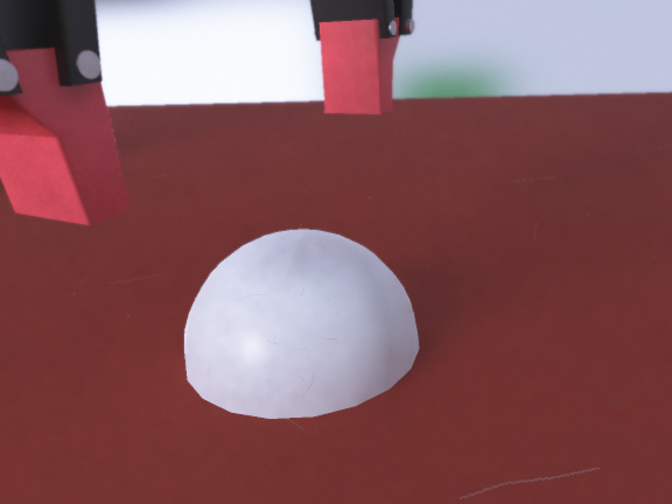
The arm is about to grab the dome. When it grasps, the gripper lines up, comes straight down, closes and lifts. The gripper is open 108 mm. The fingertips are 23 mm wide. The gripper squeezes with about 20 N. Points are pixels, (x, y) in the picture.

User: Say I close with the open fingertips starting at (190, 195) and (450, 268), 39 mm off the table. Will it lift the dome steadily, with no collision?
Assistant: No
